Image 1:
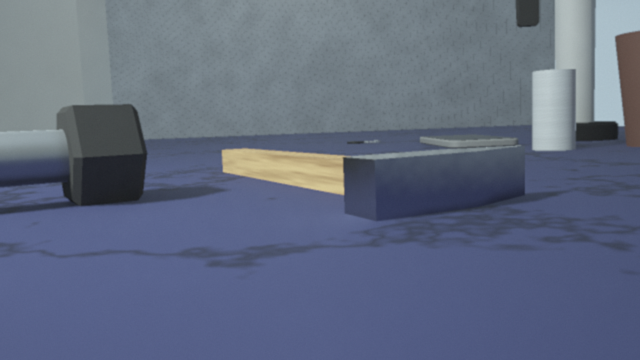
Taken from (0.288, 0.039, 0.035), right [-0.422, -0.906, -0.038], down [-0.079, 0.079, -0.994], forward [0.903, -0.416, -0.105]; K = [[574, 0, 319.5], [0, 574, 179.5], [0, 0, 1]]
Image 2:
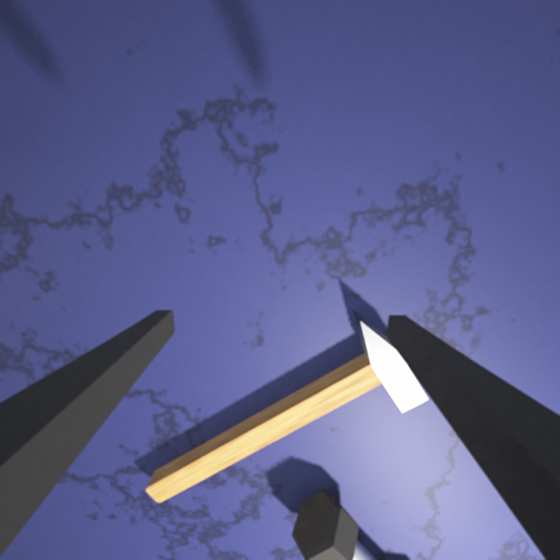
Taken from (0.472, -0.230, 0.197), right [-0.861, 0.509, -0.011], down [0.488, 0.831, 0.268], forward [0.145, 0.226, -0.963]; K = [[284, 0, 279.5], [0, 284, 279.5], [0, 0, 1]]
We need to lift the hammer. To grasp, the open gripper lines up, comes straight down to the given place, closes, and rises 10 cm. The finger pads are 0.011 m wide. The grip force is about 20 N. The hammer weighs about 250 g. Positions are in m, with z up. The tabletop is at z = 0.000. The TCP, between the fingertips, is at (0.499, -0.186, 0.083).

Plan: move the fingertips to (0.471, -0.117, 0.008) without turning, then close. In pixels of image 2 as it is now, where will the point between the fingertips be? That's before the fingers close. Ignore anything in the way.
(362, 337)

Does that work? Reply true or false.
true
